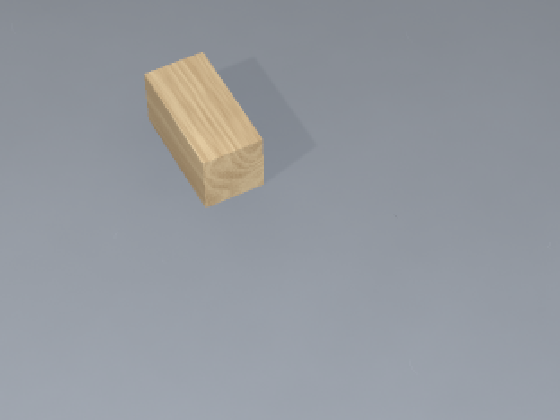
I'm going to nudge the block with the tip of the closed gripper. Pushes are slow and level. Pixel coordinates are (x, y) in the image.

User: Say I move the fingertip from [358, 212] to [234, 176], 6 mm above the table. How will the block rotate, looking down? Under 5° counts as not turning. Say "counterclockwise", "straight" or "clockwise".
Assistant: clockwise

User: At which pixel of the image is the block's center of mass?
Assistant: [204, 129]

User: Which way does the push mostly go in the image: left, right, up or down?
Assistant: left
